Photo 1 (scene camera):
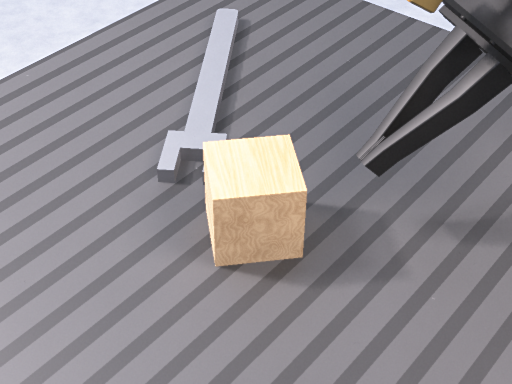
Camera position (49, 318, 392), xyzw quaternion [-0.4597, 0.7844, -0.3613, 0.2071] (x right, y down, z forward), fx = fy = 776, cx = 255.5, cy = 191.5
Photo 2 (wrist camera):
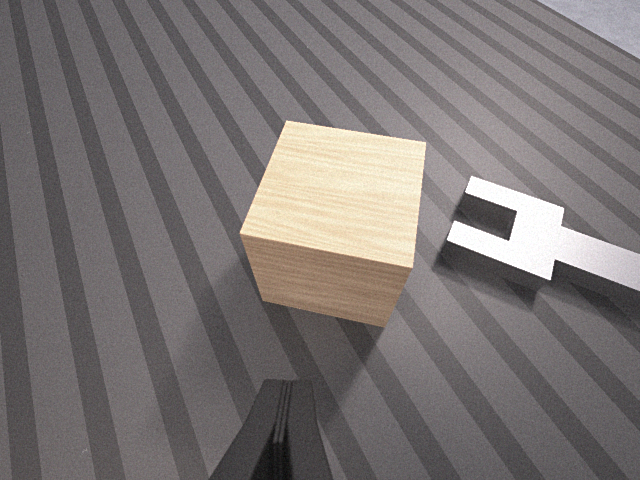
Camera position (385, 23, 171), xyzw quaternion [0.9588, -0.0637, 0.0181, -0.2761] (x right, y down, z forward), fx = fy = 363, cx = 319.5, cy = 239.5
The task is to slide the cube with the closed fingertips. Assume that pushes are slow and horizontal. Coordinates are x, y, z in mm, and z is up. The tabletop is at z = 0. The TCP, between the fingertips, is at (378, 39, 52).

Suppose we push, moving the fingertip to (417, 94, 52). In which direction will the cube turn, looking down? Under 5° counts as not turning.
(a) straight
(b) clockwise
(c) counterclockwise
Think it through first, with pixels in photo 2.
The push goes from (288, 407) to (377, 241).
In photo 2, it goes mostly up.
The center of mass is at (337, 228). Projected to the push's height, it's at (339, 199).
The push's line passes right of the center of mass.
Pushing up, right of the center of mass, turns it counterclockwise.
Answer: c

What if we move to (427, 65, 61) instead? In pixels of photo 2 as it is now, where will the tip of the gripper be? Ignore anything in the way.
(430, 297)

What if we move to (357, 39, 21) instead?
(238, 429)

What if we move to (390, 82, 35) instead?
(313, 294)

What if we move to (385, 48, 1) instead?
(311, 400)
